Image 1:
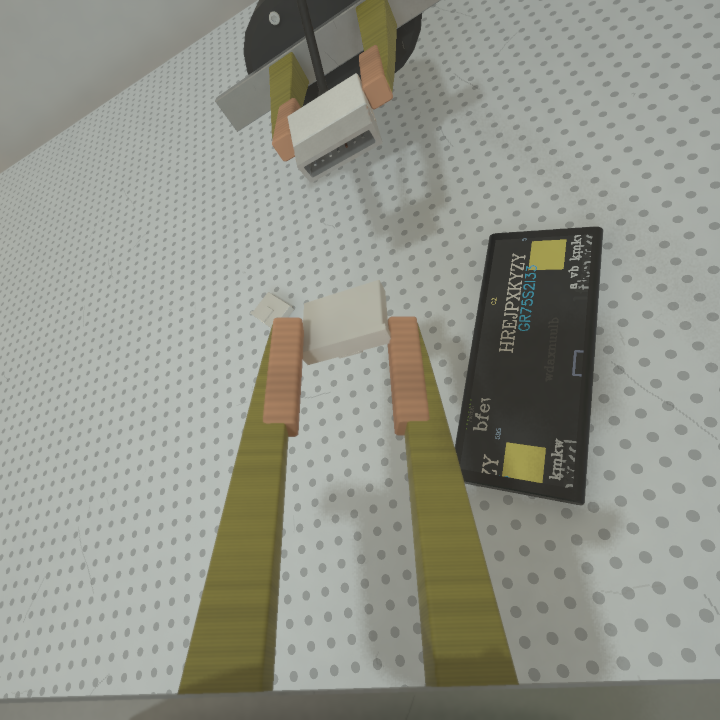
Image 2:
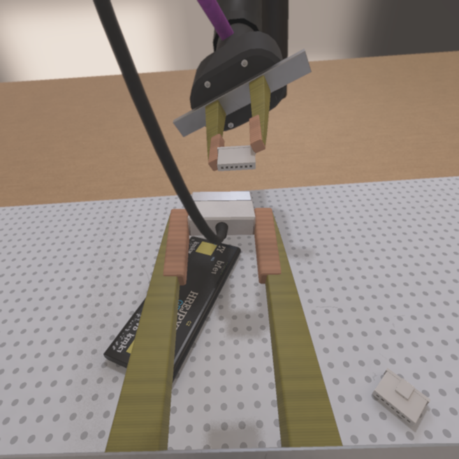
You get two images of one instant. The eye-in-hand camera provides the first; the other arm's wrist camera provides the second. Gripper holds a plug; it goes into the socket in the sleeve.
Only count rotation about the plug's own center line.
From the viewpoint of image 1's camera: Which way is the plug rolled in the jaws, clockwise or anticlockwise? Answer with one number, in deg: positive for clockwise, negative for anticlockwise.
-24
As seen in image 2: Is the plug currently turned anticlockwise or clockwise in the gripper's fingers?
clockwise
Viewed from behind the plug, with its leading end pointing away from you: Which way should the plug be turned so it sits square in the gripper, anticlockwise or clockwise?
clockwise
